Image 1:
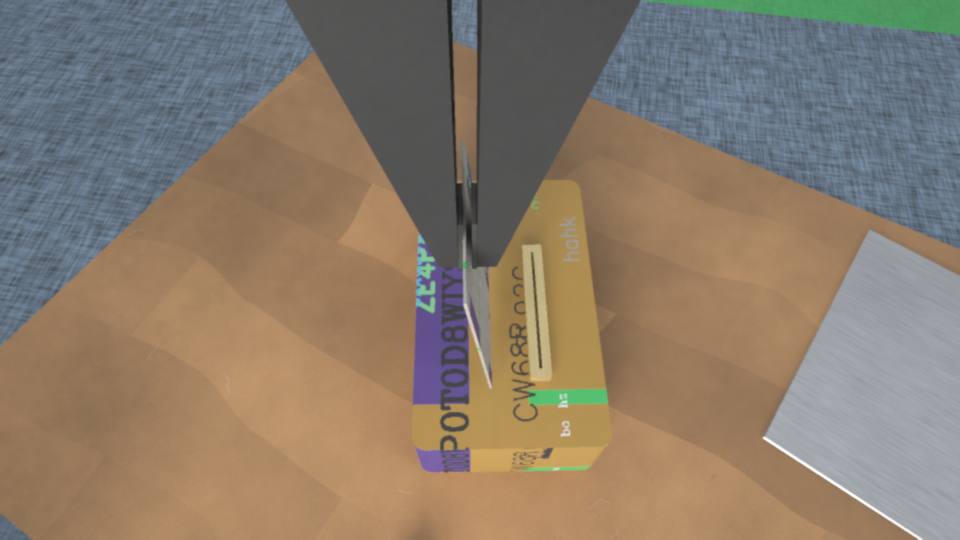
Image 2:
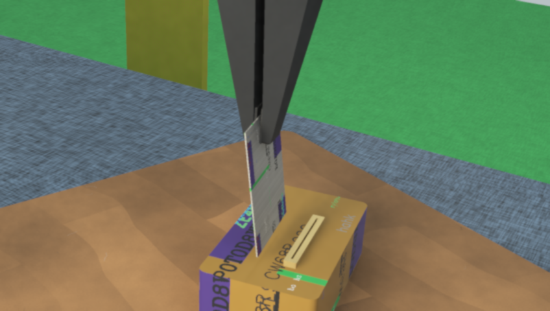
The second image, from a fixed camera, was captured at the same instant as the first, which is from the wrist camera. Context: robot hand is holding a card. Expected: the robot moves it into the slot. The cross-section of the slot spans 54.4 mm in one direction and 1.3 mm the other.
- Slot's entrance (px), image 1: [536, 307]
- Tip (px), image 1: [489, 323]
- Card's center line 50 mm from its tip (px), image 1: [476, 271]
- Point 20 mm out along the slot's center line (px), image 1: [540, 284]
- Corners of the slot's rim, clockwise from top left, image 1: [530, 253], [533, 253], [542, 365], [539, 365]
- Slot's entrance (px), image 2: [305, 237]
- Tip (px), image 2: [272, 234]
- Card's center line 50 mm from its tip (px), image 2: [266, 166]
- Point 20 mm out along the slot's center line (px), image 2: [307, 210]
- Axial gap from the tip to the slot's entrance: 2.1 mm
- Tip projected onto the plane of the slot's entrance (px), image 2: [271, 236]
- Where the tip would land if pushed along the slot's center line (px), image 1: [488, 325]
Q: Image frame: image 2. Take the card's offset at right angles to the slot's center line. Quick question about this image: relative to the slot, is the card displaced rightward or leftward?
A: It's displaced leftward.
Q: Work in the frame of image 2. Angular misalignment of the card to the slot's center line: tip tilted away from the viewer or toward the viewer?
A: Away
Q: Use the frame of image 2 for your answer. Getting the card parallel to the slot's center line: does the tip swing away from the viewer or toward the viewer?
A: Toward
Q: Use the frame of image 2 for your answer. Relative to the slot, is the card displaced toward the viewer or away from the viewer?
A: Toward the viewer
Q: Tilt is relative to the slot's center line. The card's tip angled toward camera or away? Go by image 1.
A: away
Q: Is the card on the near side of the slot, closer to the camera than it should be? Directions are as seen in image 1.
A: Yes
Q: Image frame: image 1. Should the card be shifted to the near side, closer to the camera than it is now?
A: No
